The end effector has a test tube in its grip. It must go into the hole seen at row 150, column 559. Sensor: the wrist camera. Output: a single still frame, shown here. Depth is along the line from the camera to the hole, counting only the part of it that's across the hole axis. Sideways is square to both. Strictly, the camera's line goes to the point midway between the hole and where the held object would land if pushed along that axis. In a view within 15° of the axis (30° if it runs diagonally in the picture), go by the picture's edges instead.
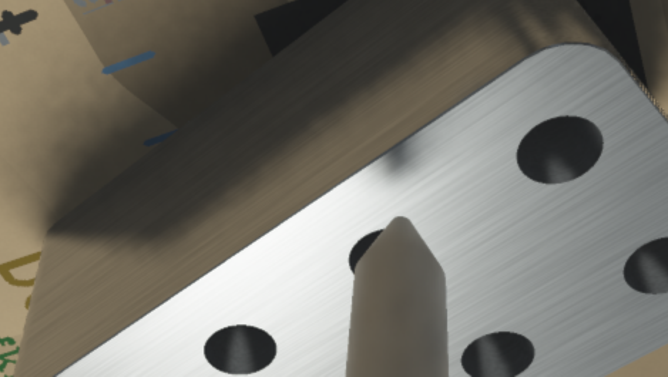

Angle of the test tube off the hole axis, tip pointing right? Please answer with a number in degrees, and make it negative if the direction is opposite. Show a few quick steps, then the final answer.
Tip at (401, 224)
30 mm back along its center line: (397, 362)
If it were straight, that would be at (439, 364)
The difference has a component of 38.3 px left
At about 6.84 px/mm, that's 38.3 / 6.84 = 5.6 mm
Its tail end leans asin(5.6 / 30) = 11° that way, so its tip points right
Answer: 11
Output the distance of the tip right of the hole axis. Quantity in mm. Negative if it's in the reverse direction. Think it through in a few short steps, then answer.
Tip at (401, 224), hole at (559, 150)
Gap along the axis ≈ 7.3 mm
Pushed straight in, it lands at (393, 196)
Its miss has a component of 171.4 px left
Scale that way ≈ 5.73 px/mm
Offset = 171.4 / 5.73 = 29.9 mm
Answer: -29.9
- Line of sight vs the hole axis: 42 degrees
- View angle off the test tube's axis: 42 degrees
